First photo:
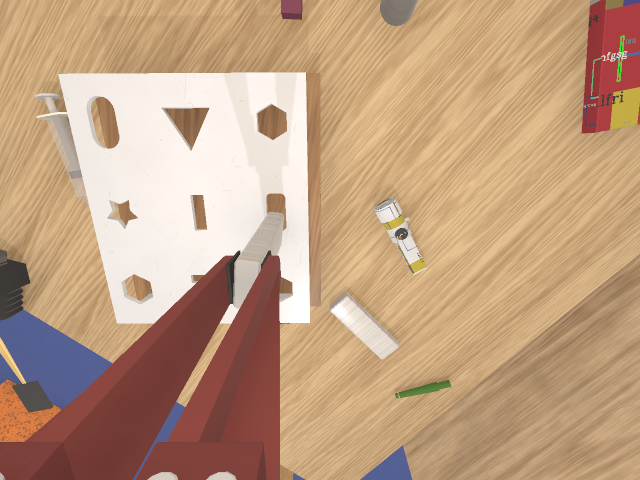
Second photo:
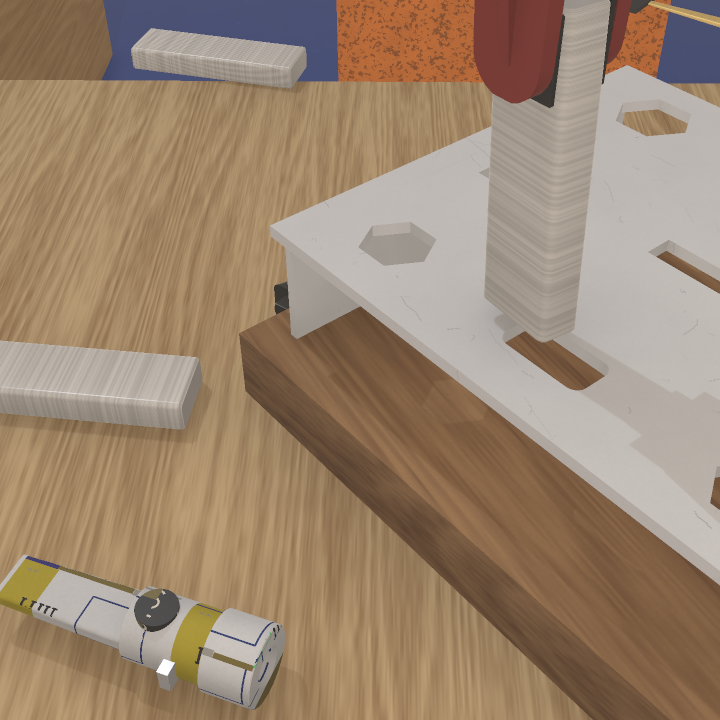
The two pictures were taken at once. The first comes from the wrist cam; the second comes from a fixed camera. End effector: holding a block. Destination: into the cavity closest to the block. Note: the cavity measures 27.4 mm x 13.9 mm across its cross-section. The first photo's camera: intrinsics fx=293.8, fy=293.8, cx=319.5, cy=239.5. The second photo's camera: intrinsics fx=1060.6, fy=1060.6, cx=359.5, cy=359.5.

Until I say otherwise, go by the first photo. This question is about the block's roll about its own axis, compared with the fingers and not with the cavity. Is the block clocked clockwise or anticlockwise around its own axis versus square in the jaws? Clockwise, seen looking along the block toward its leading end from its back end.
Clockwise
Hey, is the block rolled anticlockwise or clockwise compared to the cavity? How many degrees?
Clockwise, 8 degrees
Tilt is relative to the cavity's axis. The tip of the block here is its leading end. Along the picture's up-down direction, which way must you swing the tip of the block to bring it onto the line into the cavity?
Downward
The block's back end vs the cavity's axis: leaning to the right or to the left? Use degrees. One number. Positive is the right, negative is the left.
-1
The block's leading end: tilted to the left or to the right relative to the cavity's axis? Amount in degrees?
Right, 1 degree
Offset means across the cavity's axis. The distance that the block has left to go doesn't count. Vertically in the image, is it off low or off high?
Low
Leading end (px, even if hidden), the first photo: x=274, y=228
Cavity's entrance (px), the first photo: x=276, y=212
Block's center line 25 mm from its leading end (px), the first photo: x=268, y=241
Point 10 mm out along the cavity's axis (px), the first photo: x=274, y=215
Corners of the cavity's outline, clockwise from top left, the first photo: x=265, y=193, x=285, y=193, x=286, y=230, x=267, y=230
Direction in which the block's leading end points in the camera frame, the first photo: [0.01, -0.35, 0.94]
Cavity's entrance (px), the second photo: x=554, y=353
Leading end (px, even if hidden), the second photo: x=528, y=313
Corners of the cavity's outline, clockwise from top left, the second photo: x=496, y=337, x=534, y=315, x=614, y=369, x=576, y=394
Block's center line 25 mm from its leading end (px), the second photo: x=534, y=229
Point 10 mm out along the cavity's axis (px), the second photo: x=559, y=322
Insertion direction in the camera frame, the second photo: [0.01, 0.74, 0.67]
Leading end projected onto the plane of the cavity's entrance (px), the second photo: x=526, y=330
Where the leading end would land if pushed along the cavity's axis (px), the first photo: x=276, y=227
